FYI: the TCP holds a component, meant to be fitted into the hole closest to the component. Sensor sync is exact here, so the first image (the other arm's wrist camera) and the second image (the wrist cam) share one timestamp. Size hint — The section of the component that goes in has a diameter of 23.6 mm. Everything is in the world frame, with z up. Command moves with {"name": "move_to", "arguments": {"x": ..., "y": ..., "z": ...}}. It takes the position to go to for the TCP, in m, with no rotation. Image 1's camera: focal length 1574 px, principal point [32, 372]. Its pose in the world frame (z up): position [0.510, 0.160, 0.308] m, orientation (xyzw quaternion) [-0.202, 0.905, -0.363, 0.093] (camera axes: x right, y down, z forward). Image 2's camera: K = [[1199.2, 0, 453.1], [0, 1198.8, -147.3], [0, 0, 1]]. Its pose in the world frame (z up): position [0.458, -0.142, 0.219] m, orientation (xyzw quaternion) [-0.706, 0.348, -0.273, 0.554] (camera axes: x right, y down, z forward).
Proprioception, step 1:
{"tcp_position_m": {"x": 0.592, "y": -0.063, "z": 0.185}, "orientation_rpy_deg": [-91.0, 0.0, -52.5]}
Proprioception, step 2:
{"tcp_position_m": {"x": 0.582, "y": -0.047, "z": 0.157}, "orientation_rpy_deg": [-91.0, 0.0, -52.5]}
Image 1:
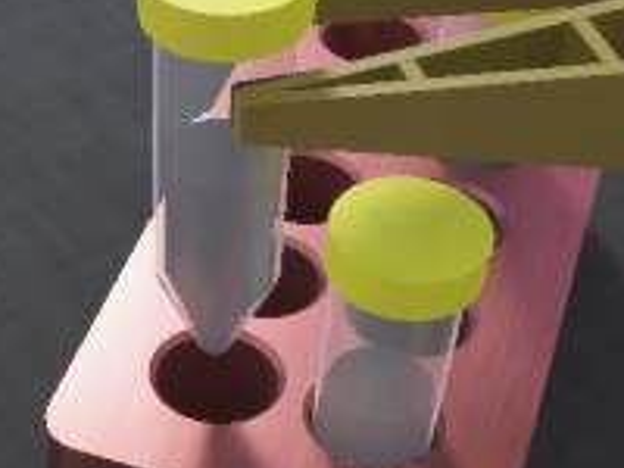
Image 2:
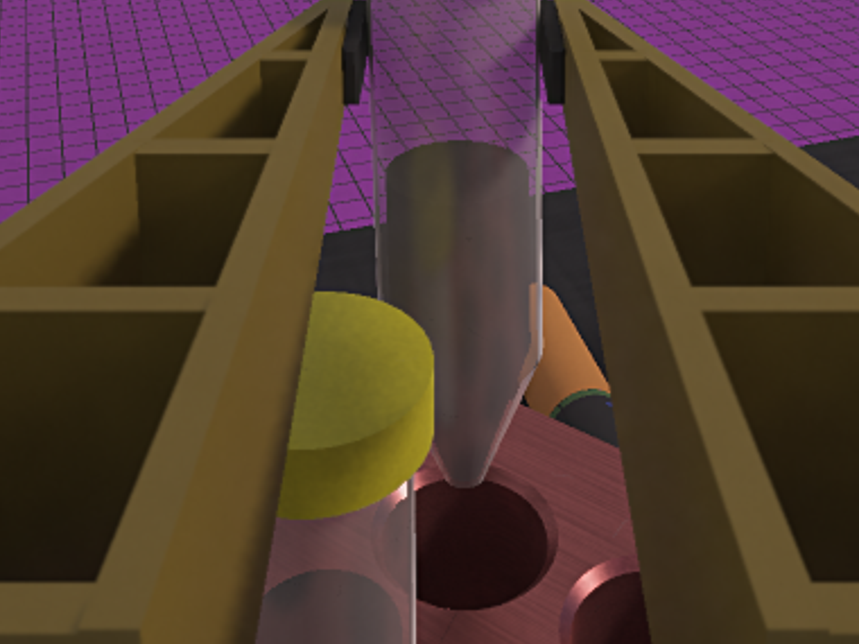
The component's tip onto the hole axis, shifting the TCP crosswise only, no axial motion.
{"name": "move_to", "arguments": {"x": 0.581, "y": -0.048, "z": 0.157}}
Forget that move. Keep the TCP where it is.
{"name": "move_to", "arguments": {"x": 0.582, "y": -0.047, "z": 0.157}}
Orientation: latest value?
[-91.0, 0.0, -52.5]
